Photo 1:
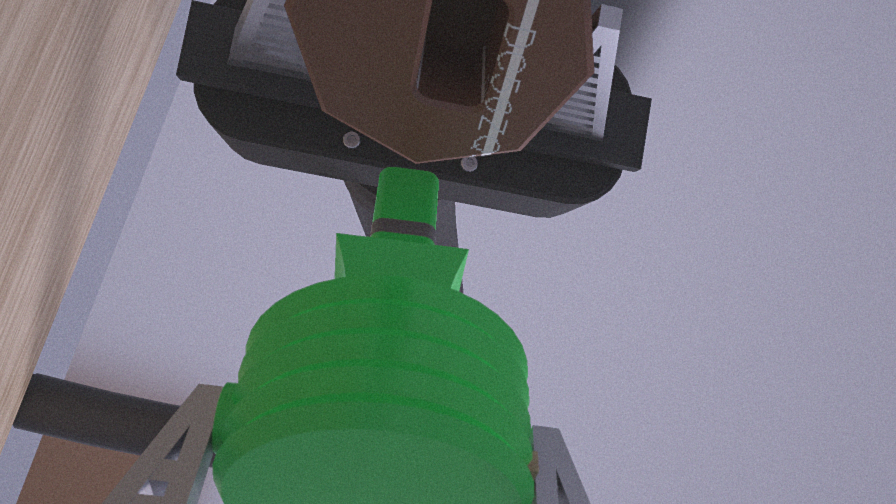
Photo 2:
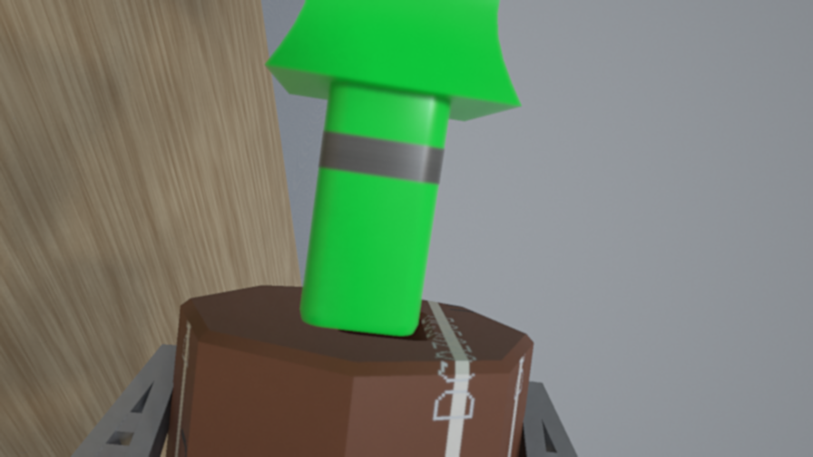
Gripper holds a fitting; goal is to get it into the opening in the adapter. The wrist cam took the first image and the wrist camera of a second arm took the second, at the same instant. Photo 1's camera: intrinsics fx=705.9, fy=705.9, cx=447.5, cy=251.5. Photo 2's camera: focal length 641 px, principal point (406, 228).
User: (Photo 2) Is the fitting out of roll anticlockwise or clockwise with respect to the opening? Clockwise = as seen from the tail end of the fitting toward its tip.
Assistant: anticlockwise
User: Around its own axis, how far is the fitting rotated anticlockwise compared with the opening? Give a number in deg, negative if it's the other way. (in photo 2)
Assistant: 3
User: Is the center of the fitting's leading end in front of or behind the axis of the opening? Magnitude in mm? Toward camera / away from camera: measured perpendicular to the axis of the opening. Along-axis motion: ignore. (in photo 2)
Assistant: 32.0 mm in front
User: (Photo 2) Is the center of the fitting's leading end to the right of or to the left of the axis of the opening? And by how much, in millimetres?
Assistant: 3.7 mm left
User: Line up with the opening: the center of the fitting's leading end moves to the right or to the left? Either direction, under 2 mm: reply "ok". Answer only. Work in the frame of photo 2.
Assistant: right
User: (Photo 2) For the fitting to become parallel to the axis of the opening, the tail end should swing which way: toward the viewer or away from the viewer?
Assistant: away
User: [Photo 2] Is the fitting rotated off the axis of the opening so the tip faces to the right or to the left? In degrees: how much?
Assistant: 2° left
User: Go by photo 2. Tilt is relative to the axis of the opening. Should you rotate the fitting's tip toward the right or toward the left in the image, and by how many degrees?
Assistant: Toward the right, 2°
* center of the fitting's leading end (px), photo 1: (405, 205)
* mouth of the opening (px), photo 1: (460, 53)
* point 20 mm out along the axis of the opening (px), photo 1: (455, 113)
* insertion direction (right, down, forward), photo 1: [0.05, -0.70, 0.72]
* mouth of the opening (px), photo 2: (383, 319)
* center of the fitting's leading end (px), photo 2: (356, 306)
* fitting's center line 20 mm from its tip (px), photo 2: (381, 127)
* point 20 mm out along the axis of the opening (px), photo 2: (397, 197)
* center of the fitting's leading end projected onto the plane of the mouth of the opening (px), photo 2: (348, 374)
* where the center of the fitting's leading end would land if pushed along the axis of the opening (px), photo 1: (409, 181)
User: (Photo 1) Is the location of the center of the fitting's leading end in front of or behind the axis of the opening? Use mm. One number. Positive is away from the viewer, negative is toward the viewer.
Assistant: 31.5
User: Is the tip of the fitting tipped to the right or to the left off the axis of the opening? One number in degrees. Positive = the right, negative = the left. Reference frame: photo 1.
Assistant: -1
